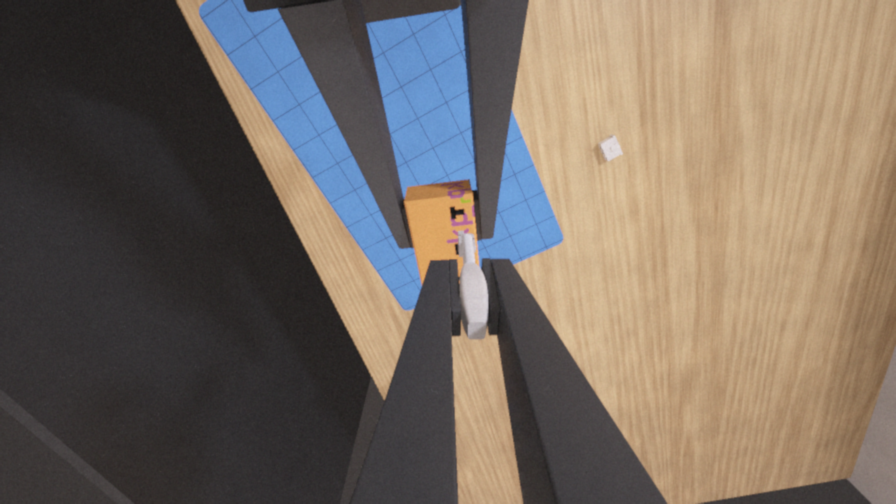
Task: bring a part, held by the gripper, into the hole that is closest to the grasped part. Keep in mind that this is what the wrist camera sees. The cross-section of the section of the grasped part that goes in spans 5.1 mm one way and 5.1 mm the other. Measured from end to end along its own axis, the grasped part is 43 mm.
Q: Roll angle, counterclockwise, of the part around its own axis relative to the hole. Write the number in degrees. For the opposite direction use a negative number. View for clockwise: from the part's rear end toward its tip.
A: -6

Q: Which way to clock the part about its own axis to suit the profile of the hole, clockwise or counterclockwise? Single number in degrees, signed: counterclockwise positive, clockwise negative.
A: 6

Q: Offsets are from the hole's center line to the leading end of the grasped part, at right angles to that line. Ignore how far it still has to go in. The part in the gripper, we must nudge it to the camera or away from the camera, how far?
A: Away from the camera, 5.7 mm.

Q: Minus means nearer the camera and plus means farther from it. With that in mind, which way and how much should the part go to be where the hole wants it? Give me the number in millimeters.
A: +5.7 mm

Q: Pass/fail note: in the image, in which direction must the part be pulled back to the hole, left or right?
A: Left
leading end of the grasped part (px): (465, 235)
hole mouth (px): (457, 212)
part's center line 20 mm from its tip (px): (469, 271)
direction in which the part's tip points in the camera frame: [-0.02, -0.54, 0.84]
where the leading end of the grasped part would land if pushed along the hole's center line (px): (461, 199)
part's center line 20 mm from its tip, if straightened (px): (470, 271)
